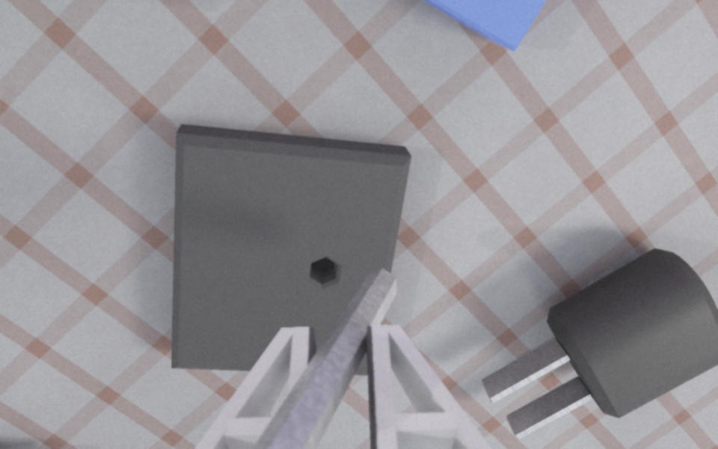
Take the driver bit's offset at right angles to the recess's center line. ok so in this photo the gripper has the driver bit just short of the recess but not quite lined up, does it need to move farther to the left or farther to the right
farther to the left
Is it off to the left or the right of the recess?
right
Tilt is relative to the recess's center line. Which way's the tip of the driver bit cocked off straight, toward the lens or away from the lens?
Away
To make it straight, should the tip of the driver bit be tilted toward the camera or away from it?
The tip should be tilted 11° toward the camera.
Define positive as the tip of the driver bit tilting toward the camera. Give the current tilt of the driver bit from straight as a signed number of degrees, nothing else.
-11
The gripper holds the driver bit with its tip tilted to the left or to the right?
The tip is tilted to the right.
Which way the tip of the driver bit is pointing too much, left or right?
It points too much to the right.
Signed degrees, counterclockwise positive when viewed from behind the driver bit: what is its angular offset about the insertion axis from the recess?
+9
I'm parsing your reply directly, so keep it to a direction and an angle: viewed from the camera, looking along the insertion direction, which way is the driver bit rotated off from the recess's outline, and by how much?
counterclockwise 9°
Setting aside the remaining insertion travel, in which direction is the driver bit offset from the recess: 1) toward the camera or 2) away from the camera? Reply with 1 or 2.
1
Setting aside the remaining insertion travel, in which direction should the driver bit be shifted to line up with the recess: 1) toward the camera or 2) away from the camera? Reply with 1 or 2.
2
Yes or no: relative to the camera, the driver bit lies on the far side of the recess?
No
